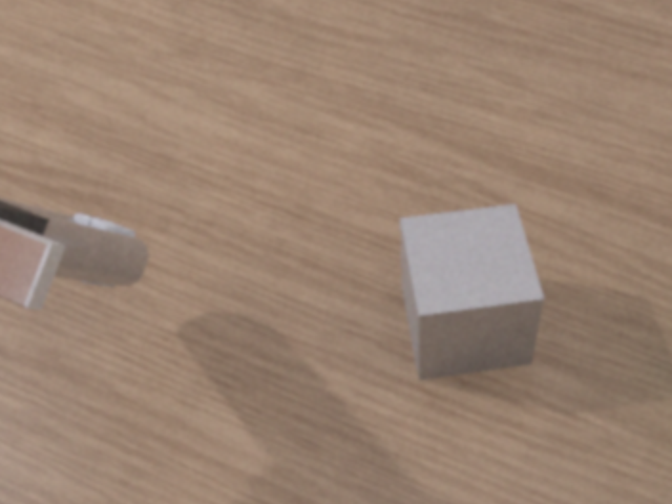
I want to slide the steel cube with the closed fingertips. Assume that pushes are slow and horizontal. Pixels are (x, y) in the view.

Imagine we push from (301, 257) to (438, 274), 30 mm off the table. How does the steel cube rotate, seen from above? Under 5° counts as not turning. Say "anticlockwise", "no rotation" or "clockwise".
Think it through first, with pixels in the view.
In the view, it goes mostly right.
The center of mass is at (467, 292). Projected to the push's height, it's at (468, 276).
The push's line passes through the center of mass.
Pushing right, through the center of mass, slides it with almost no turn.
Answer: no rotation
